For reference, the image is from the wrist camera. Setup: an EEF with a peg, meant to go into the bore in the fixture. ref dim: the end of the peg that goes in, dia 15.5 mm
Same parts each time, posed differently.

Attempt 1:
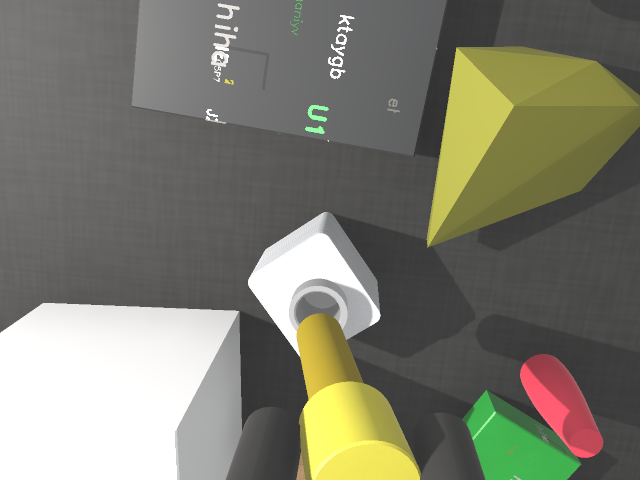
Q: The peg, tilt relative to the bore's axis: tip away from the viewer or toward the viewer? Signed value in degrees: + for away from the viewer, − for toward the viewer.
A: 3

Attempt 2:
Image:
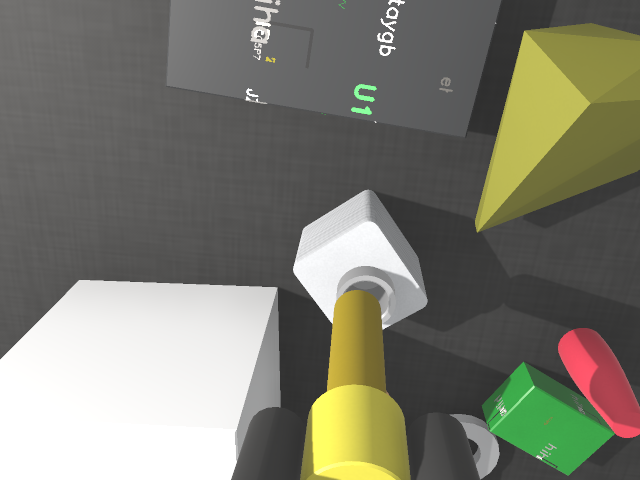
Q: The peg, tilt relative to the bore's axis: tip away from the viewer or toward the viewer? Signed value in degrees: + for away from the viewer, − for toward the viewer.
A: 0

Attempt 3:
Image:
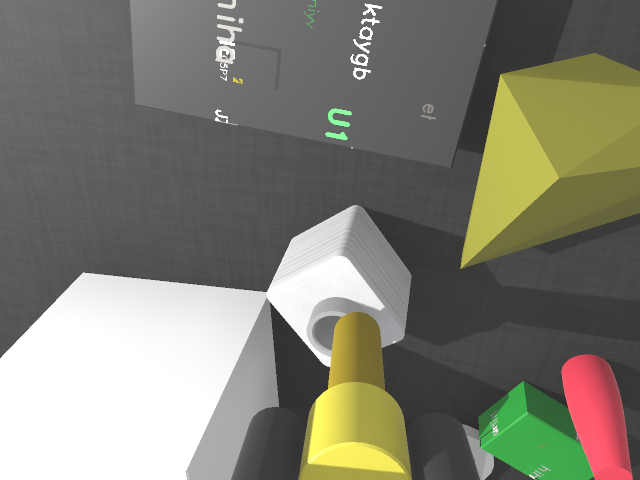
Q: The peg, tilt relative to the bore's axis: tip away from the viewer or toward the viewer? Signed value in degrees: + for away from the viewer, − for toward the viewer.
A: 18

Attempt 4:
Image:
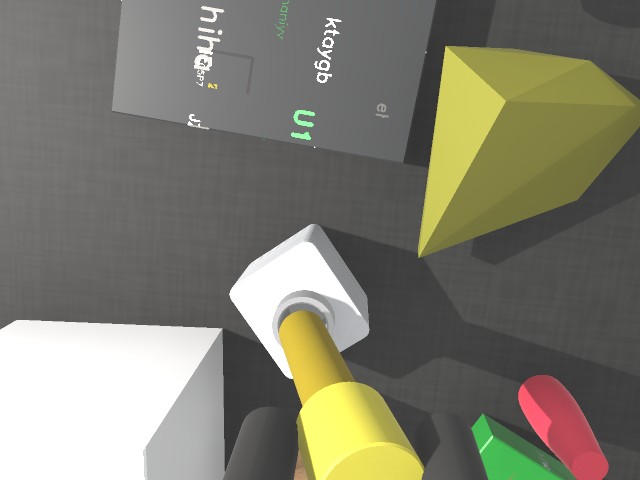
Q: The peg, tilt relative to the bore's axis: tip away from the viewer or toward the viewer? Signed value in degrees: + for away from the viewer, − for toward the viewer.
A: 0

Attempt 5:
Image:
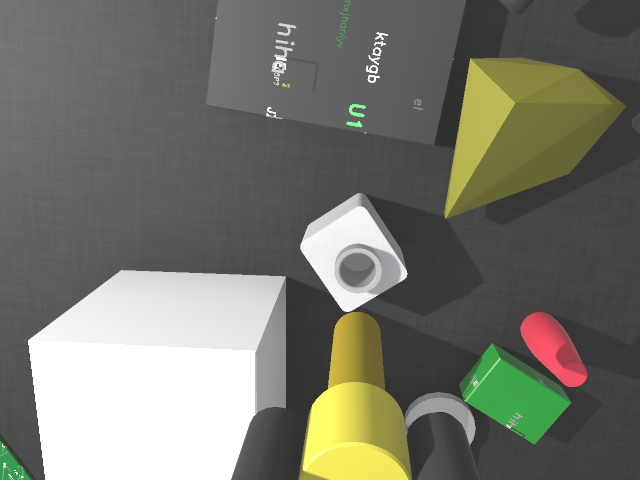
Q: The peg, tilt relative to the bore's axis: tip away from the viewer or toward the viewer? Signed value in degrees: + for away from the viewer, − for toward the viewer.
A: 0

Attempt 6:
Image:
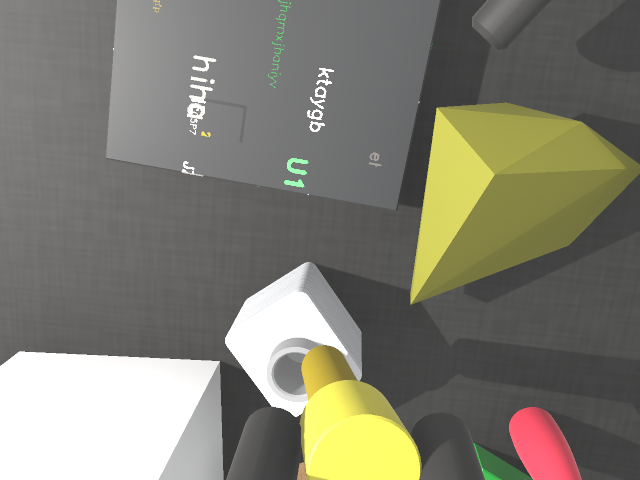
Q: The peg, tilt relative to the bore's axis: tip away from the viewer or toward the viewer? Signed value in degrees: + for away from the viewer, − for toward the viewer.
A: 14

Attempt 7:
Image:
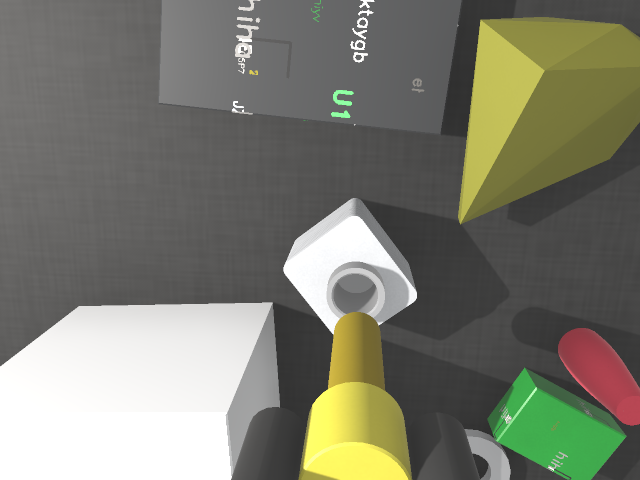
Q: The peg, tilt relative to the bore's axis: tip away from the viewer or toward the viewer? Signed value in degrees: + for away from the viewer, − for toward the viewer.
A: 0

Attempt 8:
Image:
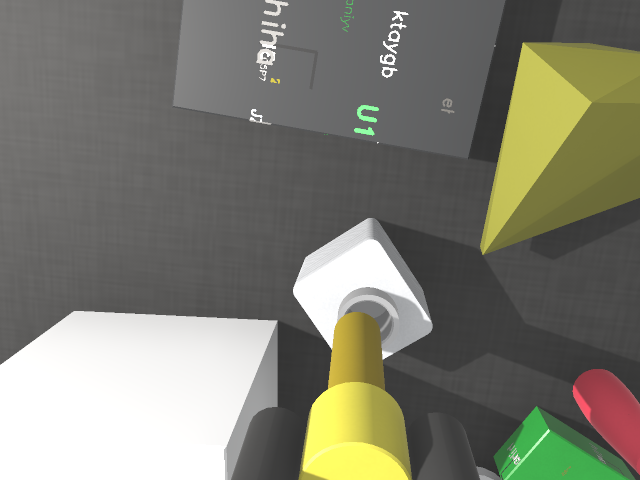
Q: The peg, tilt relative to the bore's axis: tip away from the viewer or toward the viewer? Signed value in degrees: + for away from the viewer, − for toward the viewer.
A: 0
